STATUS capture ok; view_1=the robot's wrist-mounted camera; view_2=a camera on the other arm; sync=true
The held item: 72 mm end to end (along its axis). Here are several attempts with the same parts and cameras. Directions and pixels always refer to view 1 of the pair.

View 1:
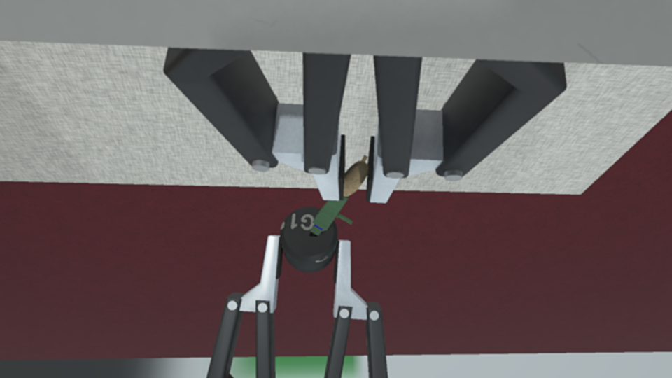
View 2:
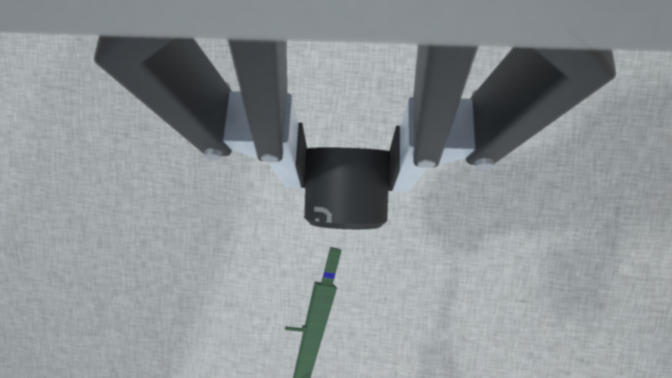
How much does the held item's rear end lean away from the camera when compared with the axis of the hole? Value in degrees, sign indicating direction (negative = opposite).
0

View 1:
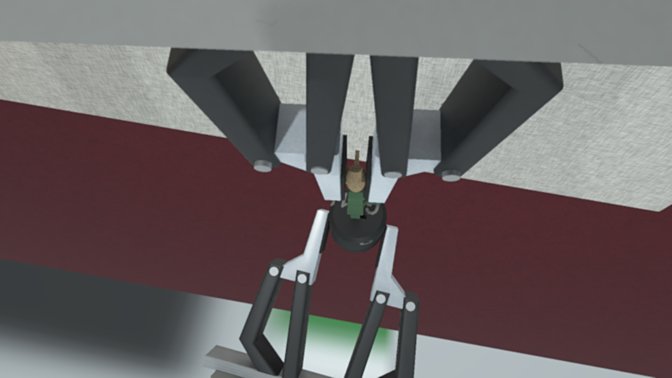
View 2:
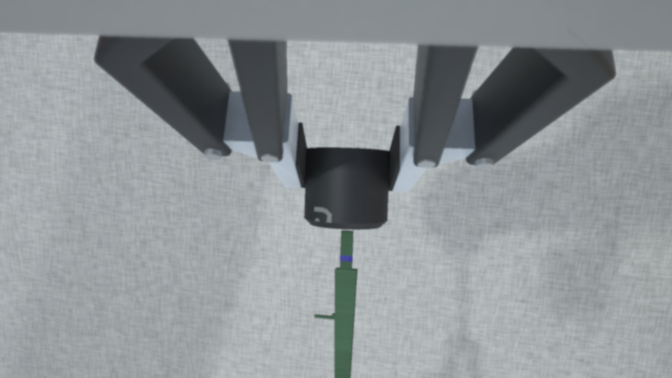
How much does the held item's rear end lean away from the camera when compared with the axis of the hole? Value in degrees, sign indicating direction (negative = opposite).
-3

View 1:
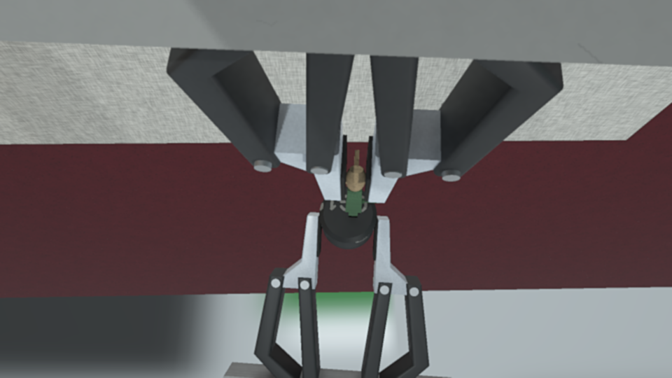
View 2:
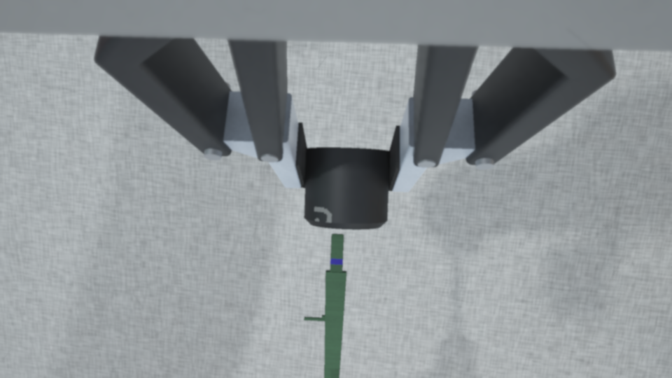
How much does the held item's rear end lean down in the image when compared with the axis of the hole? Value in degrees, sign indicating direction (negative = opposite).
+1
